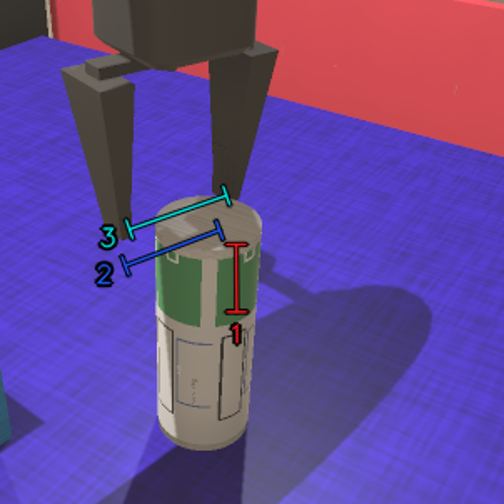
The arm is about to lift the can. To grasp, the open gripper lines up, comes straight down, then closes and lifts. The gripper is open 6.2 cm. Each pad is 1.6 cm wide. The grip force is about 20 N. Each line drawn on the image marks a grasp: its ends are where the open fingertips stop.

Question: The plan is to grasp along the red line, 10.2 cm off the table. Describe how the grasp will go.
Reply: It's held firmly, and lifts cleanly.
